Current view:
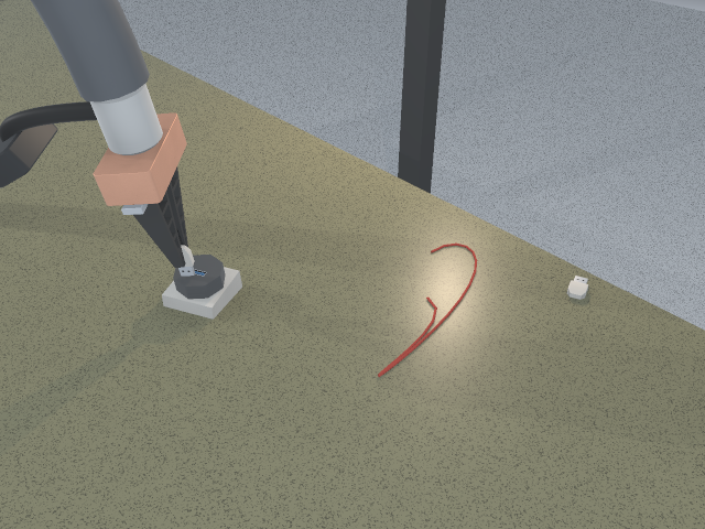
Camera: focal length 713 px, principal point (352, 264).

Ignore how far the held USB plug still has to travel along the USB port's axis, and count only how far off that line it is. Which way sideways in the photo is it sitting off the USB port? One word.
left
